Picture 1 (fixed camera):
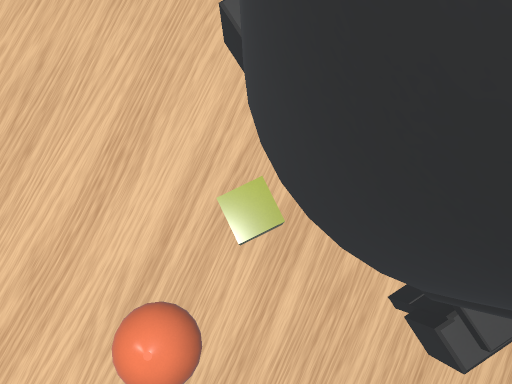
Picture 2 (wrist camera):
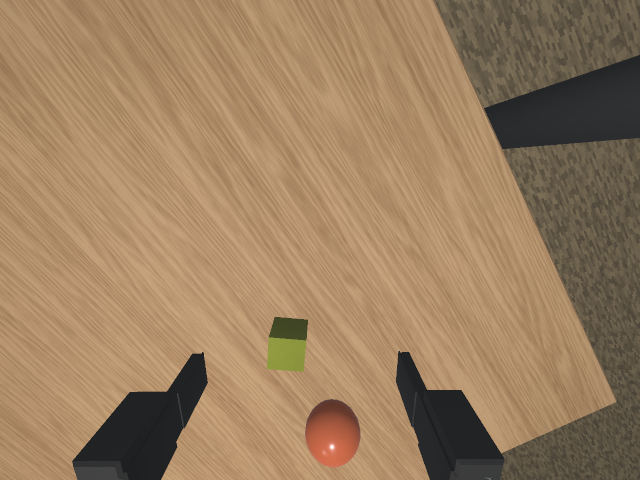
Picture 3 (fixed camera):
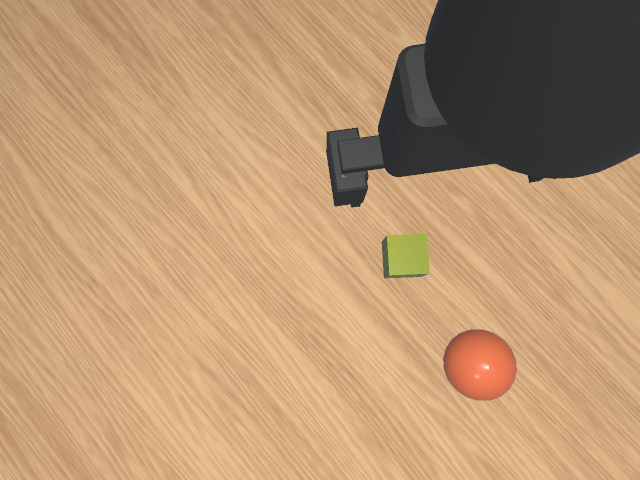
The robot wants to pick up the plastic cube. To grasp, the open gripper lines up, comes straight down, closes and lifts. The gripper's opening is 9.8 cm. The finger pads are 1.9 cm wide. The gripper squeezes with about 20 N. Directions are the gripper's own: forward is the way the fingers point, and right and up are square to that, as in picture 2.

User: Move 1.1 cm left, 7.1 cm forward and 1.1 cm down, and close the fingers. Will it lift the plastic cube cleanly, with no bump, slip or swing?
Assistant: No

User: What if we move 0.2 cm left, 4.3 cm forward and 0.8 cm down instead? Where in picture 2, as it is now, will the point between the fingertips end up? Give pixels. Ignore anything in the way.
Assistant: (303, 331)

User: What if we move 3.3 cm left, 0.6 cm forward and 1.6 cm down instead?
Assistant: (242, 383)
